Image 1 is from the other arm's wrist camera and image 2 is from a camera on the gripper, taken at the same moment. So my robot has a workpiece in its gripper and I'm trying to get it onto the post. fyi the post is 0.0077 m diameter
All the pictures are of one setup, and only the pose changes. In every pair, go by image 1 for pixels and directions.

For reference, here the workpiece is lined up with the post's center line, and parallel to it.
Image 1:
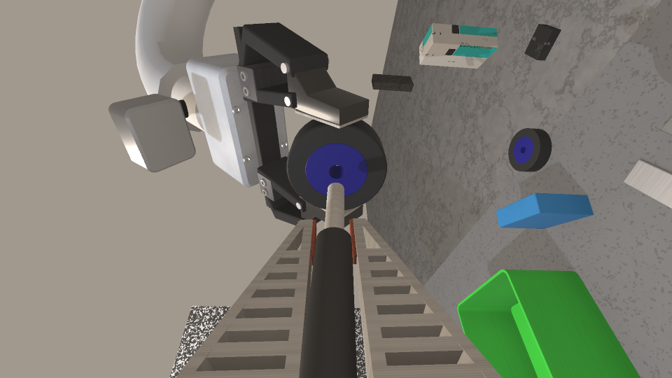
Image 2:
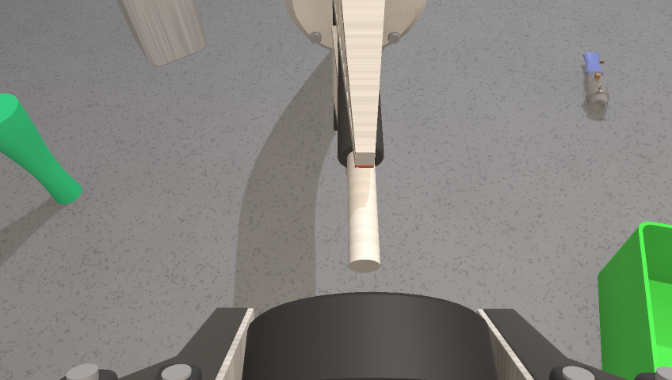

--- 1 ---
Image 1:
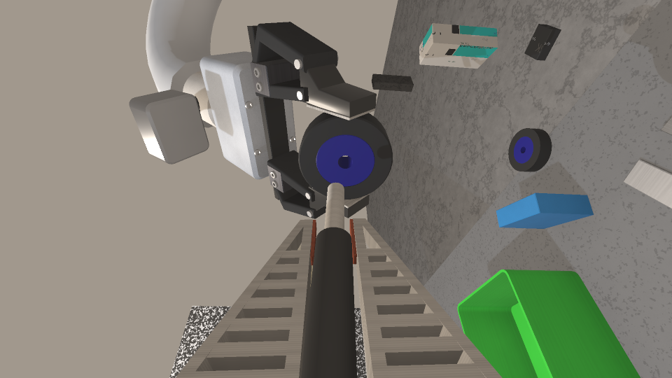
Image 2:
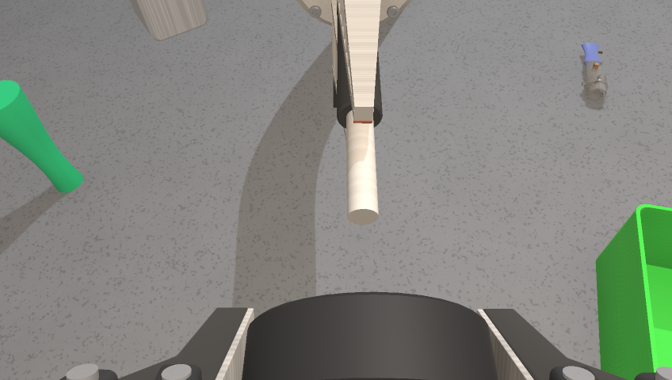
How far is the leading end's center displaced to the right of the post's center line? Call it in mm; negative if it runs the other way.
5

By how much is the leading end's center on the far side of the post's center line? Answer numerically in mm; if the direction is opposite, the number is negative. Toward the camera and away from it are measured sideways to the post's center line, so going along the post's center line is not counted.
0

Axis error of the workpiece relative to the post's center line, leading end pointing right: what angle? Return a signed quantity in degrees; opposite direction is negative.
0.0

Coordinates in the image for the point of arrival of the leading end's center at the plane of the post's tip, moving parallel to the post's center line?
(345, 189)

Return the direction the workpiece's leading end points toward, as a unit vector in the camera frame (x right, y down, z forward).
[-0.02, 0.56, -0.83]

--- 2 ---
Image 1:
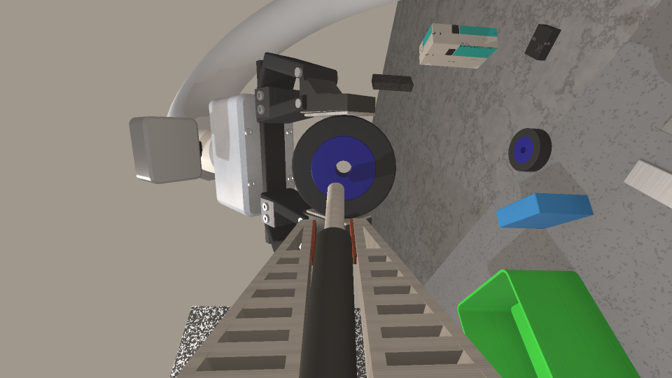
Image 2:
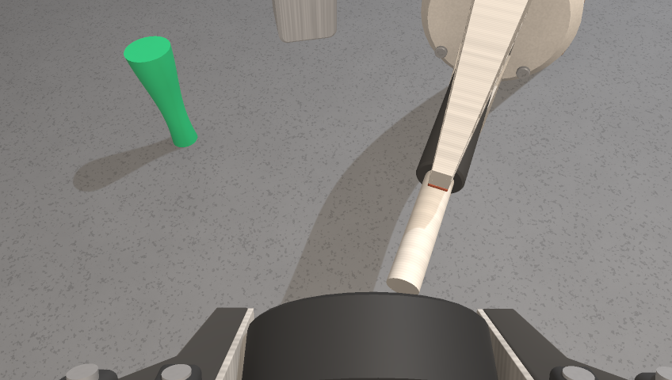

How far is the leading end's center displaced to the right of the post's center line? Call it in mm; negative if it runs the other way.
3

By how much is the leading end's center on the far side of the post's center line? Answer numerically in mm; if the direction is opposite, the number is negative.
-4

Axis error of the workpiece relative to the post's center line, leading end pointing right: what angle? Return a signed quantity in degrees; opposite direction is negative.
-1.8

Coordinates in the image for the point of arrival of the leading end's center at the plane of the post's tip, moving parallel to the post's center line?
(343, 181)

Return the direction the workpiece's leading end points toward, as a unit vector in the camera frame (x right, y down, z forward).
[-0.05, 0.21, -0.98]

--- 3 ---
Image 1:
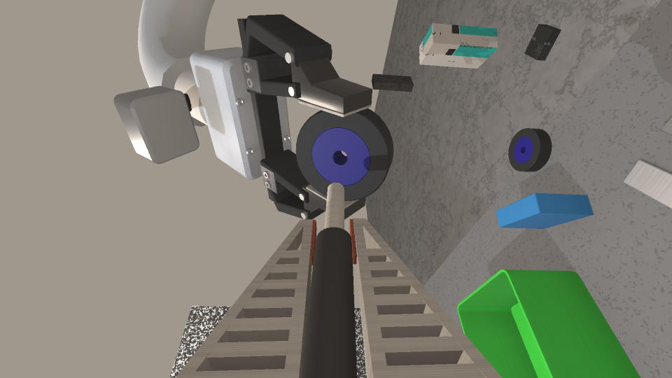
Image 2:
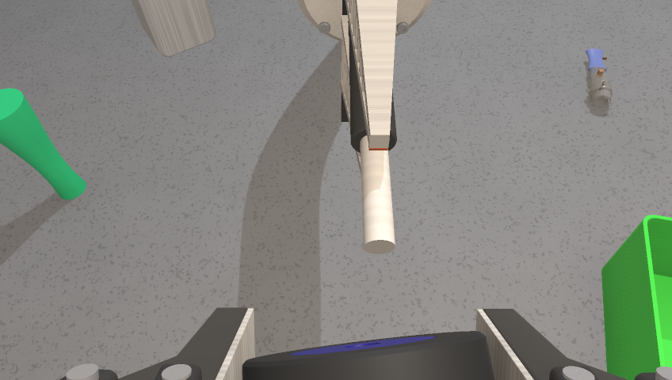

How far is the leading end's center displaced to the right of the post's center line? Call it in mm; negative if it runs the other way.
2

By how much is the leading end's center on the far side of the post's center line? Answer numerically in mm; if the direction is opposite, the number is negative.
-5

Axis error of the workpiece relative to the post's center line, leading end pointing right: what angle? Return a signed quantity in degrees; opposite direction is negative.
-17.0

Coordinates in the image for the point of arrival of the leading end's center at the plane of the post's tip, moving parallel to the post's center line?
(339, 181)

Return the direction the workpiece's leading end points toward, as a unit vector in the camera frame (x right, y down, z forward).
[-0.31, 0.43, -0.85]
